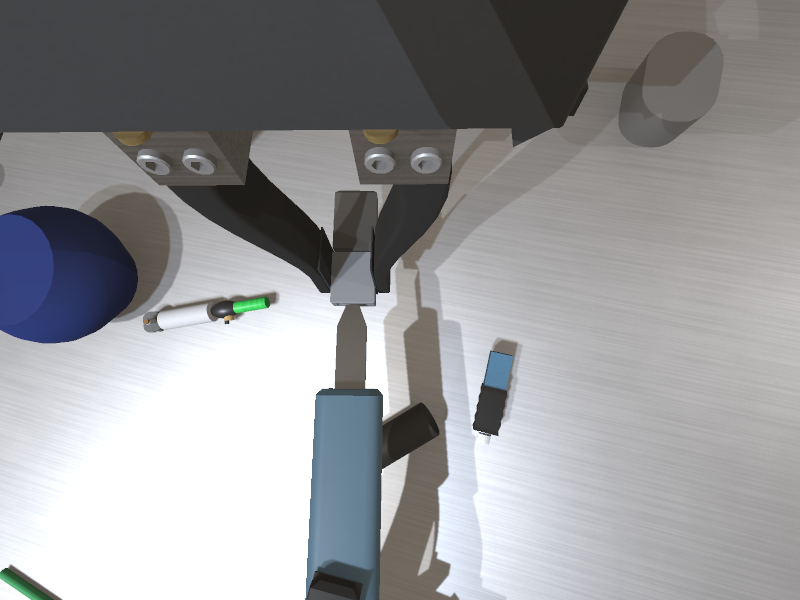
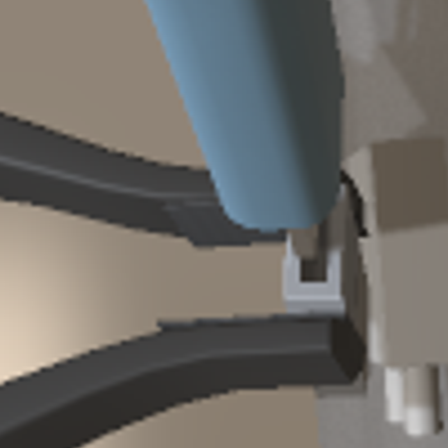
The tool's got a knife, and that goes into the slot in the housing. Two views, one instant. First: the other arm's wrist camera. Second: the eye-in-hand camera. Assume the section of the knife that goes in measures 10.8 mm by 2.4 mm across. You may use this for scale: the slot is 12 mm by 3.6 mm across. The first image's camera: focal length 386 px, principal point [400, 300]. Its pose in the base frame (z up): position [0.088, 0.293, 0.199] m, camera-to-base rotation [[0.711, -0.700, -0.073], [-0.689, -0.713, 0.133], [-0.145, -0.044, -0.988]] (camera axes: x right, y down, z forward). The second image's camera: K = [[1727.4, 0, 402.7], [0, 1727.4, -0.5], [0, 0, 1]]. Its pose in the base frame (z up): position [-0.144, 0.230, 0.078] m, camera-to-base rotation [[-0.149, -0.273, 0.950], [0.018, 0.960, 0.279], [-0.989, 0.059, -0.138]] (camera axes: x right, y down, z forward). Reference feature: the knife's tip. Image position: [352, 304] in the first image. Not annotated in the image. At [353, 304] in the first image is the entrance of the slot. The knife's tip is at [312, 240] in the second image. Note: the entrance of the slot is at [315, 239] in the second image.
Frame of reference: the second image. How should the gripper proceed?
It's lined up and straight, so push it straight in.

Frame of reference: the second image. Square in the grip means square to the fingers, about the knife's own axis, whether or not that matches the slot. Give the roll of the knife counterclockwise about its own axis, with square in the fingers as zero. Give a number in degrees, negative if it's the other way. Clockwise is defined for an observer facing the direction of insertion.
0
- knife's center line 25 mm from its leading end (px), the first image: [350, 373]
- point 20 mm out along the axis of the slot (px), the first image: [351, 359]
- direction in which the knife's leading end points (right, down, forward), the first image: [0.01, -0.98, 0.19]
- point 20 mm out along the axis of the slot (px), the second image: [298, 177]
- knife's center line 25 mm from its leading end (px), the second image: [290, 160]
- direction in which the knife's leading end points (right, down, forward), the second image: [0.06, 0.50, 0.87]
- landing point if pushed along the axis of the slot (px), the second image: [312, 240]
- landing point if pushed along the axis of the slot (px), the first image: [352, 304]
